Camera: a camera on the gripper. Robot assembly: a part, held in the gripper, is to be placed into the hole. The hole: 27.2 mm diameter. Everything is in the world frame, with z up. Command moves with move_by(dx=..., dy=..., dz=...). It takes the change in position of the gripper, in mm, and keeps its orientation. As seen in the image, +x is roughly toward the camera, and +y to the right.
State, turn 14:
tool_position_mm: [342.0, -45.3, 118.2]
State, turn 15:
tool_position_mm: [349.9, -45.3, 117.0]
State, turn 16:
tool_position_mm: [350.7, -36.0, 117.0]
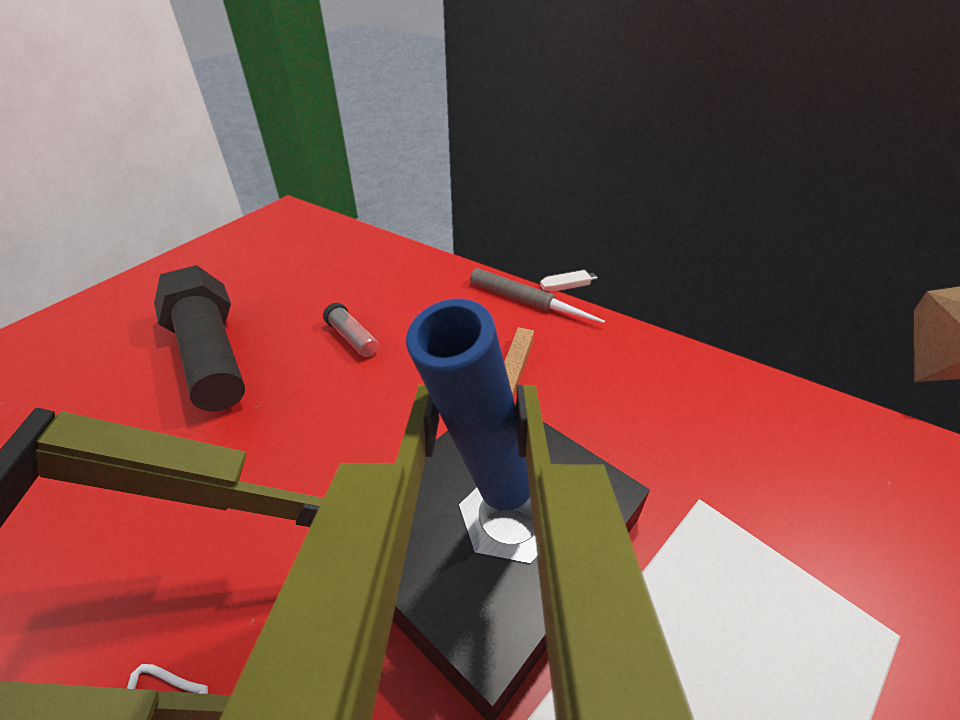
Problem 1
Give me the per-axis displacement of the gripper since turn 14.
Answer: [8.7, 9.3, -1.2]
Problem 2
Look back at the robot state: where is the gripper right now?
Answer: [350.7, -36.0, 117.0]
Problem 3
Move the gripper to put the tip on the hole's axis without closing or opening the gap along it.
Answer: move_by(dx=-2.5, dy=2.6, dz=0.0)
